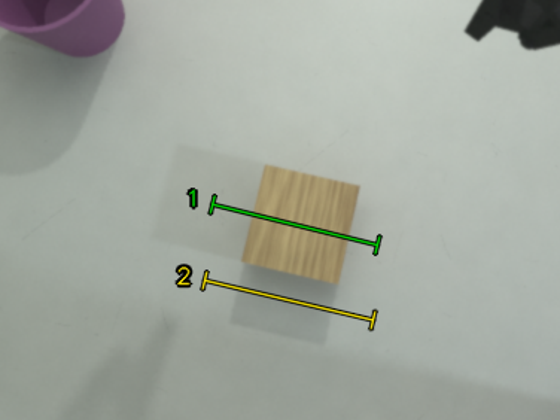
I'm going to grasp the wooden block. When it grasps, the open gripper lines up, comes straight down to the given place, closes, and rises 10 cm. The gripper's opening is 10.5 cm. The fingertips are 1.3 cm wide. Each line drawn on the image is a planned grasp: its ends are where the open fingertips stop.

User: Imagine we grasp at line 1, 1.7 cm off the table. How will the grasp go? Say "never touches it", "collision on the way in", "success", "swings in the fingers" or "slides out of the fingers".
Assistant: success
